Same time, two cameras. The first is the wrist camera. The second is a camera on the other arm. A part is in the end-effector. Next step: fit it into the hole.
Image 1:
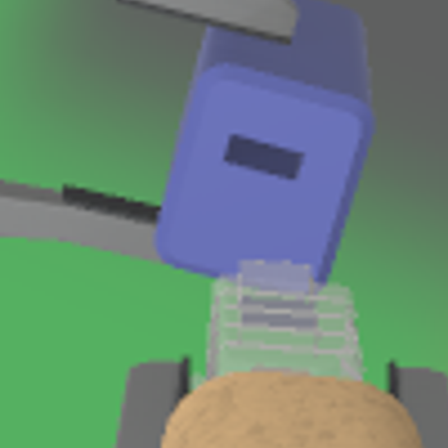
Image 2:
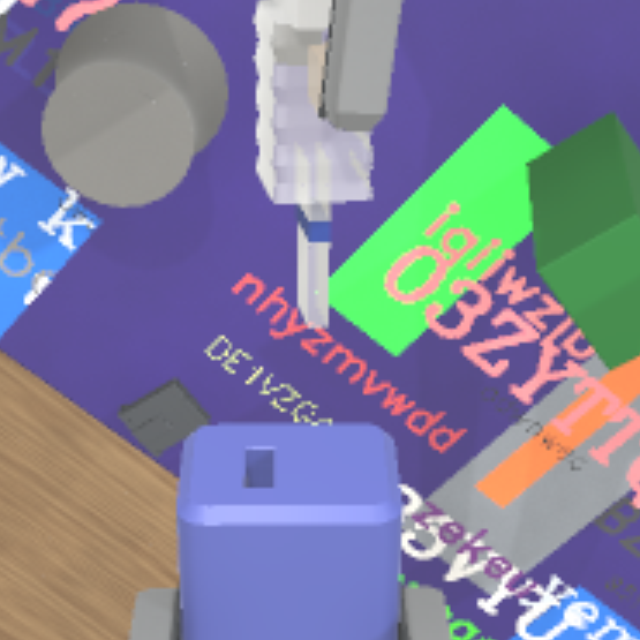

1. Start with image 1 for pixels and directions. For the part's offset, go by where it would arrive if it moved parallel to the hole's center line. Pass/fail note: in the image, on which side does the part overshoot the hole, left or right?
Right
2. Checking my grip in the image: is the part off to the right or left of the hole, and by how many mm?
Right, 1.7 mm
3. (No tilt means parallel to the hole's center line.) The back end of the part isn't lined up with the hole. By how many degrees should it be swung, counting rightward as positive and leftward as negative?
-2.6°
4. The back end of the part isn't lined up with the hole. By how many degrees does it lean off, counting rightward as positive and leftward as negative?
+2.6°
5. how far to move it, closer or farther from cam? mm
closer, 5.9 mm
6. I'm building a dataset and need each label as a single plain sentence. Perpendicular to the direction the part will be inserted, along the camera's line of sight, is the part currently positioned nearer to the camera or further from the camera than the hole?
It is positioned further from the camera.
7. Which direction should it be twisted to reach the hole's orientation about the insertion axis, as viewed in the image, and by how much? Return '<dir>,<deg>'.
clockwise,9.5
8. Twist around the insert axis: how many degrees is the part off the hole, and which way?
9.5°, counterclockwise
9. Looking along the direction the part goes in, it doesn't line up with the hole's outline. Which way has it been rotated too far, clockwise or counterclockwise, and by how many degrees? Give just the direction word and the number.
counterclockwise 9.5
